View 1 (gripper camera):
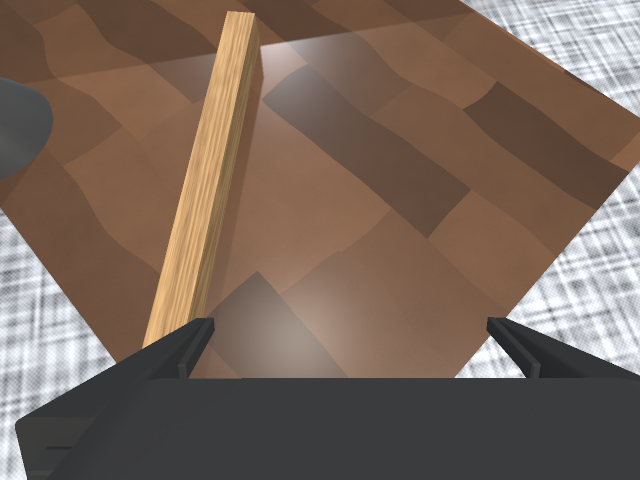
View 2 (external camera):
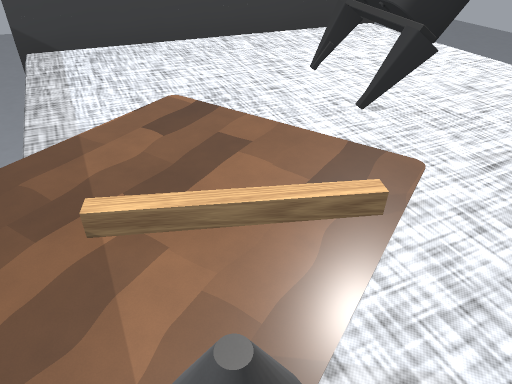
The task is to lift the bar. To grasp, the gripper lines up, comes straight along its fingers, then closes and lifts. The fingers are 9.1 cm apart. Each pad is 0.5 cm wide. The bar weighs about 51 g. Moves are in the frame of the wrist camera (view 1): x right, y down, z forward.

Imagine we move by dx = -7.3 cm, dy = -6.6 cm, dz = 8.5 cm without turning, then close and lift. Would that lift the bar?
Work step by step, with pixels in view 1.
Open fingertips: (125, 171) and (288, 171)
Their height above the table: 1.5 cm
Way in: clear.
The fingers overlap it by 1.0 cm from their tips.
Width at the pads: 1.8 cm
Once gripped, the pads press on it about 5° from head-on.
Weight: about 51 g
Center of mass: (211, 168)
The pads can hold that.
Answer: Yes

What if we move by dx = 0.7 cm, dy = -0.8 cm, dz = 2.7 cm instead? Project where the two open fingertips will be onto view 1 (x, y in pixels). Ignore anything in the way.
(249, 289) and (473, 289)

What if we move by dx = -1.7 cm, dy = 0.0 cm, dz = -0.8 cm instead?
(152, 329) and (441, 328)
